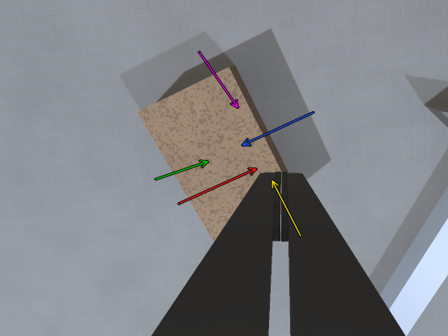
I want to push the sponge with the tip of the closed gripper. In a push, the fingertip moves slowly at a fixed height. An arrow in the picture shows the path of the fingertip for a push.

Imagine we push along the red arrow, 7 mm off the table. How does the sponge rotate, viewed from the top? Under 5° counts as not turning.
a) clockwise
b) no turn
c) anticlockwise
c
